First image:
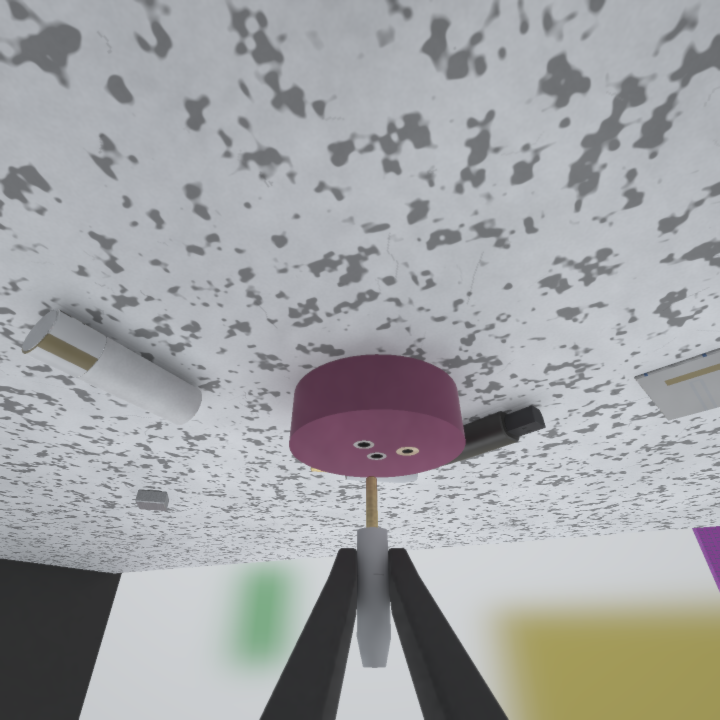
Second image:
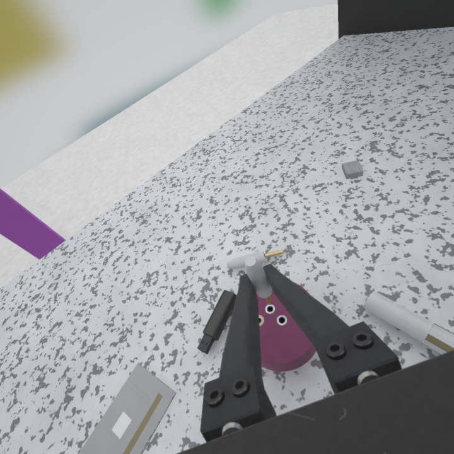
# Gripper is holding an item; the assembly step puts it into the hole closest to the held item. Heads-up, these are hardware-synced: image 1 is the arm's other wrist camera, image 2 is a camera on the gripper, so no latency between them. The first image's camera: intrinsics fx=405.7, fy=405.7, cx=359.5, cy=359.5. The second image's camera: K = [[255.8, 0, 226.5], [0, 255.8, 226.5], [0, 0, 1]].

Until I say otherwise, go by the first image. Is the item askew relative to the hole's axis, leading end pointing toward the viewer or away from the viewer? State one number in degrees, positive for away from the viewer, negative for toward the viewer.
0
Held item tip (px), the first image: (371, 477)
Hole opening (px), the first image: (376, 456)
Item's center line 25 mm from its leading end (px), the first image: (372, 553)
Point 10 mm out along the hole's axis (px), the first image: (377, 483)
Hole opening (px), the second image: (270, 309)
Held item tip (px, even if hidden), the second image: (270, 302)
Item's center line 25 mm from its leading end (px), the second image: (262, 286)
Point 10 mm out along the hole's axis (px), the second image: (267, 303)
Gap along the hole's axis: 7.6 mm
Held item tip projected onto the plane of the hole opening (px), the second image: (272, 307)
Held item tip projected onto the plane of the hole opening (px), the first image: (371, 456)
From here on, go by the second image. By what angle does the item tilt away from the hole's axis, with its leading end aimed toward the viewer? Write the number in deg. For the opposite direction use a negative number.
0
